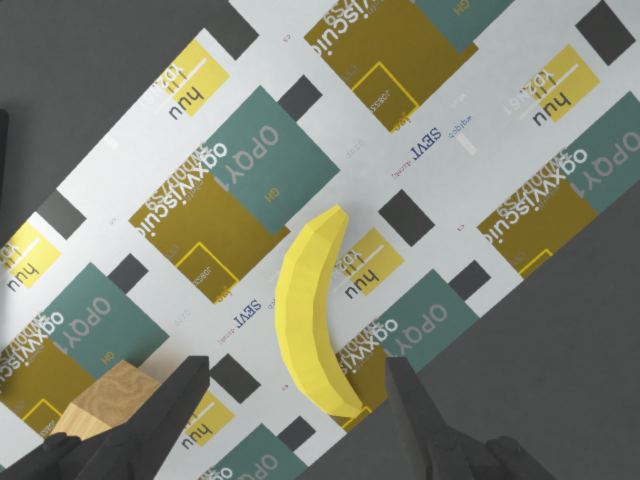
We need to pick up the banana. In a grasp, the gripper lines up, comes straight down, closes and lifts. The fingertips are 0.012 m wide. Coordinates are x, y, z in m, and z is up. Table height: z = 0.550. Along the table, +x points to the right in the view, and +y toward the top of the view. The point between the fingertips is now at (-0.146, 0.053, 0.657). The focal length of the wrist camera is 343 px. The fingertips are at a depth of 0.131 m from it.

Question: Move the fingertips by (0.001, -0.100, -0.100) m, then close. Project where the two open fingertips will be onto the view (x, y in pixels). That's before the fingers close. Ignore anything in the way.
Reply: (262, 431) and (357, 432)

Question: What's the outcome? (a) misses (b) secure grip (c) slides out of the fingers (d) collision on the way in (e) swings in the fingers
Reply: a

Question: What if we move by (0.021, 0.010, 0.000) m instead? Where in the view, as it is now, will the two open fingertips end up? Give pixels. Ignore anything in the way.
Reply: (264, 346) and (442, 347)

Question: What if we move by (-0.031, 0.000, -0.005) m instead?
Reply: (135, 364) and (303, 365)

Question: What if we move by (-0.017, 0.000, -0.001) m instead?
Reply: (167, 369) and (341, 371)

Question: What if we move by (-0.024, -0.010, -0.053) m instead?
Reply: (198, 338) and (322, 339)

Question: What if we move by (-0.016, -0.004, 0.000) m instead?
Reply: (169, 380) and (343, 381)

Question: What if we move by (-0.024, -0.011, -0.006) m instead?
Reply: (156, 389) and (321, 390)

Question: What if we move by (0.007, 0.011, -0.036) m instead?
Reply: (248, 311) and (387, 312)
